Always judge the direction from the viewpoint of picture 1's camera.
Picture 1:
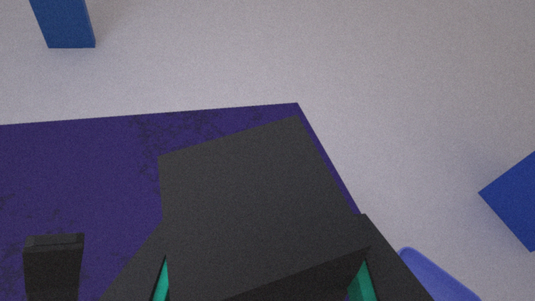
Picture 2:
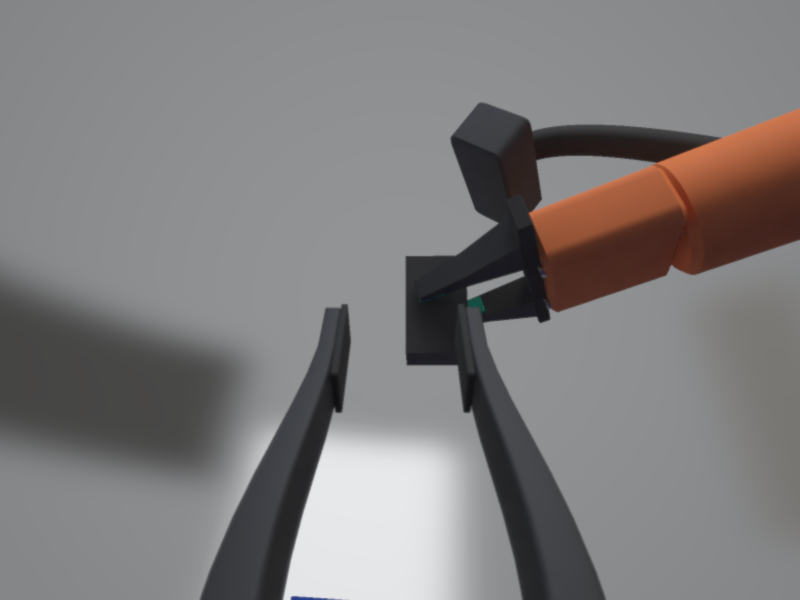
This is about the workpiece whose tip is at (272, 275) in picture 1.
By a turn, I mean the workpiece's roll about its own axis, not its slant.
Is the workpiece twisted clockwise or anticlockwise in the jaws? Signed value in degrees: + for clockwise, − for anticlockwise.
-17
